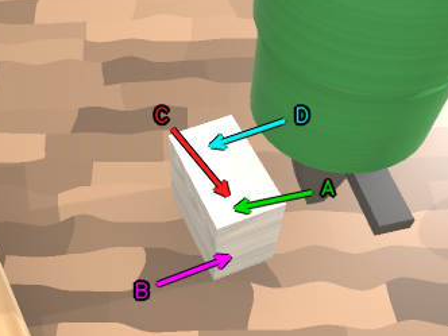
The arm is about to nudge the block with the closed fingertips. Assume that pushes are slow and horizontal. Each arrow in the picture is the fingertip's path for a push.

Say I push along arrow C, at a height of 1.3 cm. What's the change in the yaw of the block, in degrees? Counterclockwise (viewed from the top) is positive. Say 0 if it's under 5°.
-9
